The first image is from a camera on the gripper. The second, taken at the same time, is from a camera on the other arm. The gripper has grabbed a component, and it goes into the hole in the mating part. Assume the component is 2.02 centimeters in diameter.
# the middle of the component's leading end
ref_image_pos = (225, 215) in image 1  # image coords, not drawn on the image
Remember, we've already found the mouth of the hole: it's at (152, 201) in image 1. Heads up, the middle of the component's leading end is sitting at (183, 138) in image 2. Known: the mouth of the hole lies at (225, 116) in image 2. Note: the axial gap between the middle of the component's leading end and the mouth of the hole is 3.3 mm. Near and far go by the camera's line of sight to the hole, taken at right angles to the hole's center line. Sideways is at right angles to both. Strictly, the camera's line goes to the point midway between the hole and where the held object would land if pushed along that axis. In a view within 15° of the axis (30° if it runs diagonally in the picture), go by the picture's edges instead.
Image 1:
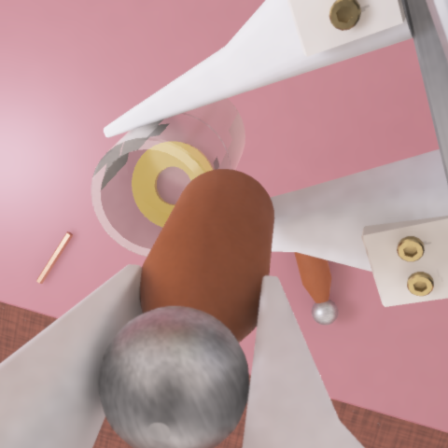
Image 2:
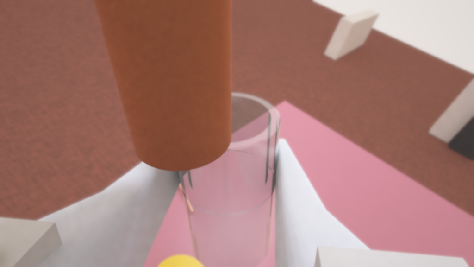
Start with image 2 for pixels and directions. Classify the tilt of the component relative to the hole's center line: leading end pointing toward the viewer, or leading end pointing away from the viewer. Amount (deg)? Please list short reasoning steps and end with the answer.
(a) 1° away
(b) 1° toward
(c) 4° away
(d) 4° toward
Leading end at (183, 138)
20 mm back along its center line: (171, 45)
If it were straight, that would be at (169, 42)
The difference has a component of 2.6 px toward the viewer
At about 1.86 px/mm, that's 2.6 / 1.86 = 1.4 mm
Its back end leans asin(1.4 / 20) = 4° that way, so its leading end points away from the viewer
=> c
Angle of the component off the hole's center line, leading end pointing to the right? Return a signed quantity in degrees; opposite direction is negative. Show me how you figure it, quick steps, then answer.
Leading end at (183, 138)
20 mm back along its center line: (171, 45)
If it were straight, that would be at (169, 42)
The difference has a component of 2.3 px to the right
At about 6.0 px/mm, that's 2.3 / 6.0 = 0.4 mm
Its back end leans asin(0.4 / 20) = 1° that way, so its leading end points to the left
=> -1
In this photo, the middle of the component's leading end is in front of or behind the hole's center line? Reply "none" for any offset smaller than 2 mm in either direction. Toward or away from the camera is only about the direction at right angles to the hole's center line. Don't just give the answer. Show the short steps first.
Image 2: leading end at (183, 138), hole at (225, 116)
Image 1: leading end at (225, 215), hole at (152, 201)
Let g be the gap along the axis, d the offset away from image 2's camera, and s the offset to the right in image 2
s ≈ -10.1 mm
In image 2 it looks -4.2 mm out along the axis: 0.86 g + 0.51 d + 0.04 s = -4.2
In image 1 it looks -6.1 mm out along the axis: 0.46 g + 0.83 d - 0.31 s = -6.1
Solving: g = 3.2 mm, d = -12.9 mm
=> in front
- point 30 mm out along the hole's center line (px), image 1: (106, 269)
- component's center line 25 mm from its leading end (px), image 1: (209, 268)
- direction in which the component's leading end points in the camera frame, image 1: [0.14, -0.43, 0.89]
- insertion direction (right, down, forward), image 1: [0.18, -0.48, 0.86]
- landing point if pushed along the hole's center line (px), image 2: (185, 150)
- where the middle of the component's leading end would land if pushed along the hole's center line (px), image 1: (227, 209)
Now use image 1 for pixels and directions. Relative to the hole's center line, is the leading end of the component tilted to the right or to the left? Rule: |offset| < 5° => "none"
none
